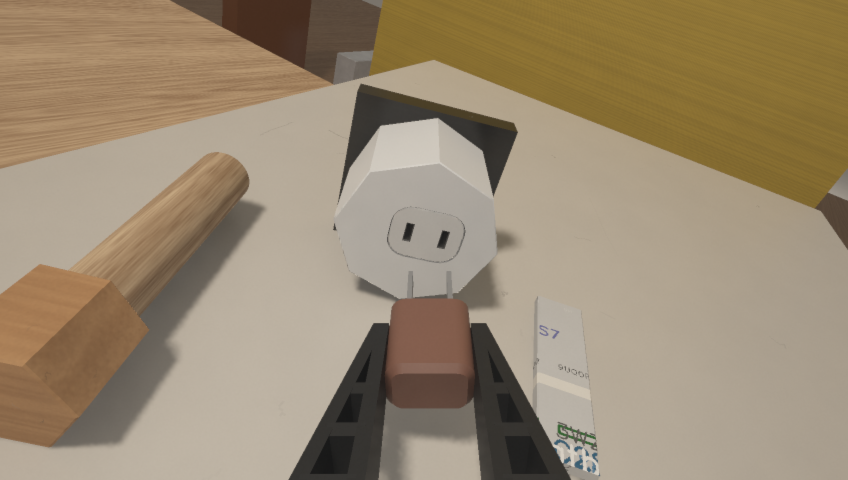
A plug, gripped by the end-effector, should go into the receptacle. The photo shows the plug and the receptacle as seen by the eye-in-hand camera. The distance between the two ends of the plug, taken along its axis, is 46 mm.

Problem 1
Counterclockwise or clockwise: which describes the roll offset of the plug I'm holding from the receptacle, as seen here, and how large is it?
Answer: Counterclockwise, 15°.
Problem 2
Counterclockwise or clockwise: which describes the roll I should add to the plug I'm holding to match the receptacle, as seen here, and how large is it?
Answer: Clockwise, 15°.
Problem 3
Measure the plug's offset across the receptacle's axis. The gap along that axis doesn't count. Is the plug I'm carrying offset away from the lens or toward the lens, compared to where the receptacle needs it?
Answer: It's offset away from the lens.
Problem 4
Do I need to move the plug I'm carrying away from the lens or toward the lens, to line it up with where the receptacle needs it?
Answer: I need to move it toward the lens.
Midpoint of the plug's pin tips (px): (429, 277)
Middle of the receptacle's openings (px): (425, 236)
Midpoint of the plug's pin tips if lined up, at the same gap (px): (425, 259)
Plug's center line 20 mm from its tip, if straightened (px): (429, 319)
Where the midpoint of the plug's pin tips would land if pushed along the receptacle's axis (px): (429, 253)
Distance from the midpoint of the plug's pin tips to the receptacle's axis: 7.5 mm
